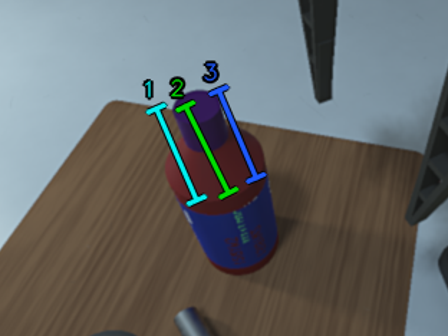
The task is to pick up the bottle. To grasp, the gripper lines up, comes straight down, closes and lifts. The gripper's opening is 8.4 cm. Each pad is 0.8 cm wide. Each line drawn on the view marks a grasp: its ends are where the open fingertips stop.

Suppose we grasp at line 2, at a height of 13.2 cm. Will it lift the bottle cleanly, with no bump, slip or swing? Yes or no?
Yes
